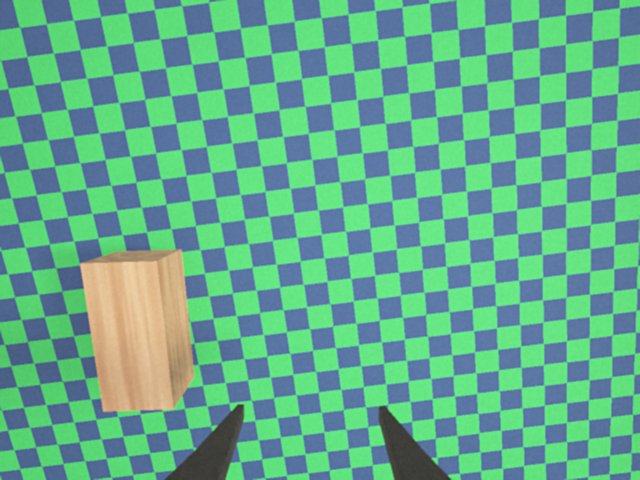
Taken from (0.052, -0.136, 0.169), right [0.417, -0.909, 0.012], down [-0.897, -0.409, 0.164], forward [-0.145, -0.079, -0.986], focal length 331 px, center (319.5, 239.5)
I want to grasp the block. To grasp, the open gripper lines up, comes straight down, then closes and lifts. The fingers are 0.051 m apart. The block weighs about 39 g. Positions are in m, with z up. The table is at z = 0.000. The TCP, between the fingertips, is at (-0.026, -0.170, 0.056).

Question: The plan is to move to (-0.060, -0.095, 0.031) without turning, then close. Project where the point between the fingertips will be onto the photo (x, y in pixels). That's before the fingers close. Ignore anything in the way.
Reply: (131, 375)

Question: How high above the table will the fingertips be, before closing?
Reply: 0.031 m

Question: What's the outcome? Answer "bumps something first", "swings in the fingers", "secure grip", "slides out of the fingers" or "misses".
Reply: misses
